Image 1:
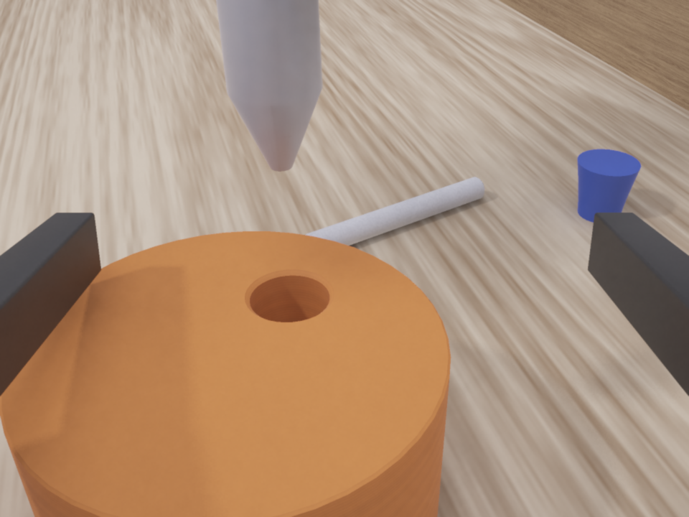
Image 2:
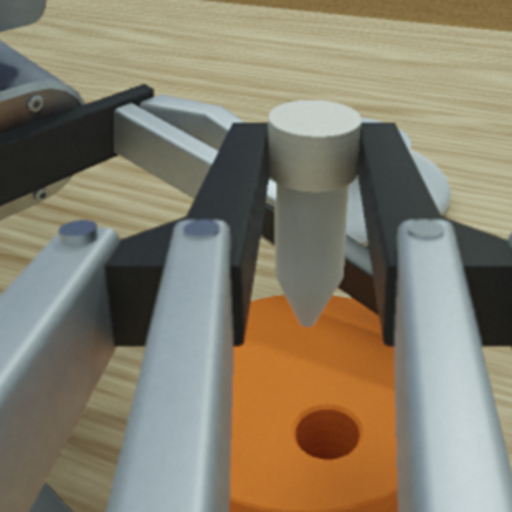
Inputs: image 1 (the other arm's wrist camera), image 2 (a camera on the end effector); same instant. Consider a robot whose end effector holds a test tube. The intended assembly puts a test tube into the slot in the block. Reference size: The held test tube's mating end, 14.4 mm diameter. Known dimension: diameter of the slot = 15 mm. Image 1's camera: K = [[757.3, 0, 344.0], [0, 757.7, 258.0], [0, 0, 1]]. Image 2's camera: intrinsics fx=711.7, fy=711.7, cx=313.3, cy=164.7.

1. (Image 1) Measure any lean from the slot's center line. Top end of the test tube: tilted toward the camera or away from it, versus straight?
Away

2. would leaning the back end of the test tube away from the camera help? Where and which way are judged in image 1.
no

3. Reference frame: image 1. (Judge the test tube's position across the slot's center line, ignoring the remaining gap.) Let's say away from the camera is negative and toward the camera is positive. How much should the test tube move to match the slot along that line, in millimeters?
-5 mm

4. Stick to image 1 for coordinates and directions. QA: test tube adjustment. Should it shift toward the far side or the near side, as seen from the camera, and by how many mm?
Far side, 5 mm
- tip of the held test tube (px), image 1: [281, 166]
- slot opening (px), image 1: [289, 294]
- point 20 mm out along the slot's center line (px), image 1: [283, 200]
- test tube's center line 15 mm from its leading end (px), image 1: [273, 74]
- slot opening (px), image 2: [327, 430]
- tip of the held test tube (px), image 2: [307, 321]
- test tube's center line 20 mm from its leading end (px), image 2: [310, 243]
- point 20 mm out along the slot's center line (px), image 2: [328, 363]
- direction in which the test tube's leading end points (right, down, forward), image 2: [-0.03, 0.90, 0.44]
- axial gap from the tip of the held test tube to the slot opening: 29 mm
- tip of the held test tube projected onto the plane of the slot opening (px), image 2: [307, 421]
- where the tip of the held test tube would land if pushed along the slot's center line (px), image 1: [290, 312]

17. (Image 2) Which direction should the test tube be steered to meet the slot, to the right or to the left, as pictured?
It should be steered to the right.
